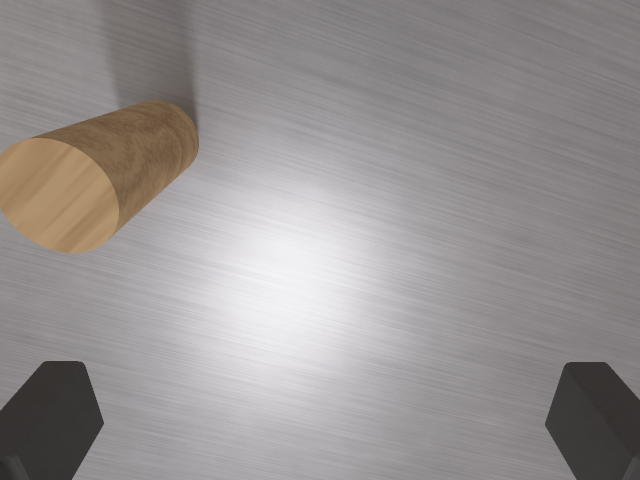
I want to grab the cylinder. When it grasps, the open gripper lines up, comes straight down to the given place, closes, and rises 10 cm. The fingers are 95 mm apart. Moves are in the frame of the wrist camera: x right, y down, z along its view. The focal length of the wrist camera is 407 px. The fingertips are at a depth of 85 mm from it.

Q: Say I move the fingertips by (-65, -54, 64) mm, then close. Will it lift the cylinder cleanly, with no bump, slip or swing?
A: Yes.

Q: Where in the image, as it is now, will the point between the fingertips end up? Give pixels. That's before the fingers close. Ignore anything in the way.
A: (145, 181)
